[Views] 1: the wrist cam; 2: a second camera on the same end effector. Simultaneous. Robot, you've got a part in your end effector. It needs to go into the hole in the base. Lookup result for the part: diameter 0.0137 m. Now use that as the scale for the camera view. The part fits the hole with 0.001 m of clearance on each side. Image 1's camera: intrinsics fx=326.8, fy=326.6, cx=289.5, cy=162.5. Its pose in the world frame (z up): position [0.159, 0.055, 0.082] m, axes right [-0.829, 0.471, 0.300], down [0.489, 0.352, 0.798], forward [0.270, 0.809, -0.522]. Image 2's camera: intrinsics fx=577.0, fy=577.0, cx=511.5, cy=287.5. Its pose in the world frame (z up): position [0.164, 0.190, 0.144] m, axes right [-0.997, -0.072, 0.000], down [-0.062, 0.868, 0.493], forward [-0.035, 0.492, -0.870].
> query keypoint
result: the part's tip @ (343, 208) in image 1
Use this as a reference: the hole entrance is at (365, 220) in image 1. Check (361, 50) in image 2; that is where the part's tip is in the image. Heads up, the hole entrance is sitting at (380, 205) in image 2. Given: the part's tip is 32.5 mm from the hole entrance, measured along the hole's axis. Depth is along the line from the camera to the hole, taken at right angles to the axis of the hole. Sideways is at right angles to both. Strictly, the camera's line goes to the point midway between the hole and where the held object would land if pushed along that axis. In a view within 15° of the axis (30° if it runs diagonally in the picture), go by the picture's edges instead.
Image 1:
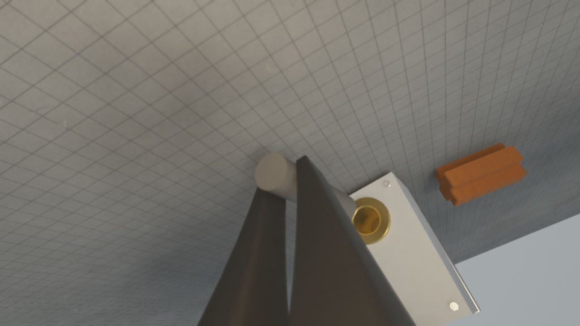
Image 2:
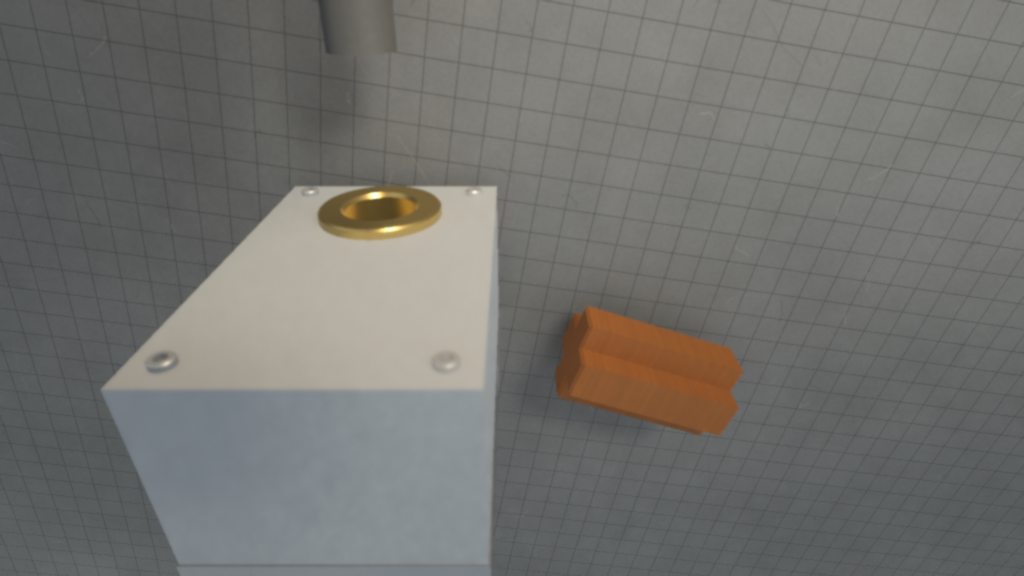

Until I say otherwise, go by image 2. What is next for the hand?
It's lined up and straight, so guide it straight in.
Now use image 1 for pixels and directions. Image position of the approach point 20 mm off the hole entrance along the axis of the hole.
(352, 213)
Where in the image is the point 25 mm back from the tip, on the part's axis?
(320, 196)
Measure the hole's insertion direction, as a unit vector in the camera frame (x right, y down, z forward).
[0.53, 0.32, 0.79]
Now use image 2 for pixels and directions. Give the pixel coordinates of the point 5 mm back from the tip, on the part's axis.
(358, 22)
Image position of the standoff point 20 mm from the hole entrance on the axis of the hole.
(369, 115)
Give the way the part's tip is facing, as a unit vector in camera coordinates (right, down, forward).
[0.00, 0.87, 0.49]
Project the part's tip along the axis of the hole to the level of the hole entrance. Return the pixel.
(380, 205)
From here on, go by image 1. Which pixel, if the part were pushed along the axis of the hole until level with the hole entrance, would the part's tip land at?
(365, 220)
